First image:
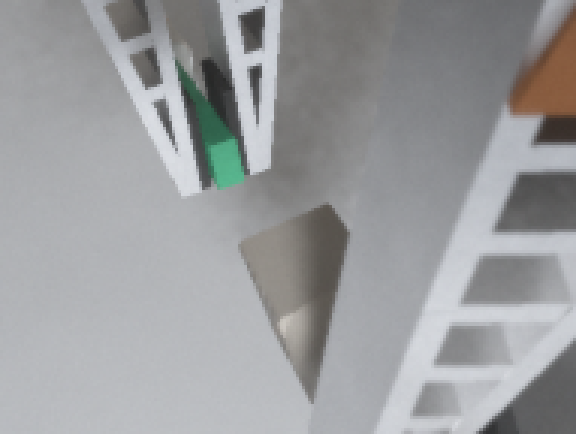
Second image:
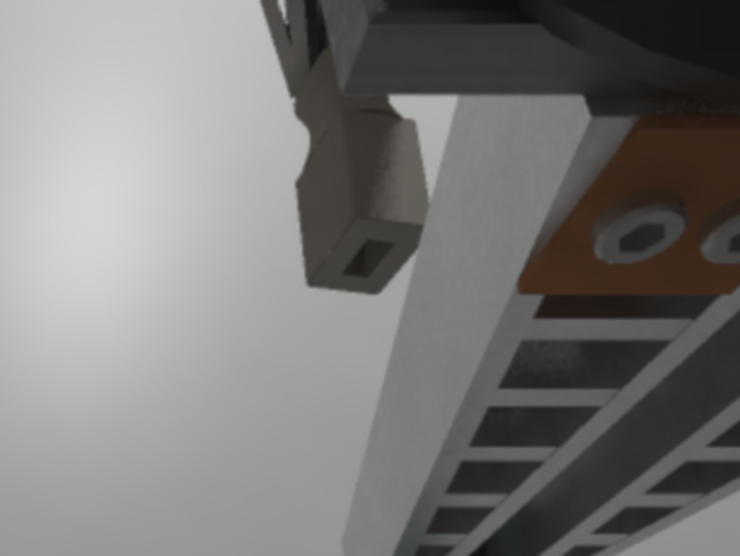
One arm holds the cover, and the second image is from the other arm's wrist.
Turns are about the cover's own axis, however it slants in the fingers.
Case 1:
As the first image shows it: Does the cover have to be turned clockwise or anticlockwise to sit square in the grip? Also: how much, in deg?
clockwise, 28°
